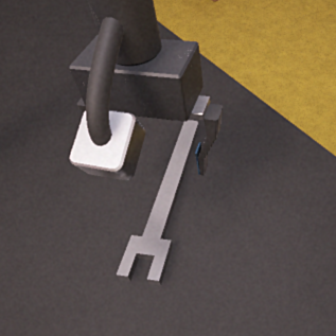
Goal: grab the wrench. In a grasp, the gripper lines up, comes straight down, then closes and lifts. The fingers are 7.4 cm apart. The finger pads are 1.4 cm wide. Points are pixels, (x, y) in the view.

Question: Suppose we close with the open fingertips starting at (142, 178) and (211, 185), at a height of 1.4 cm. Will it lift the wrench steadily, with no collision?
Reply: No.
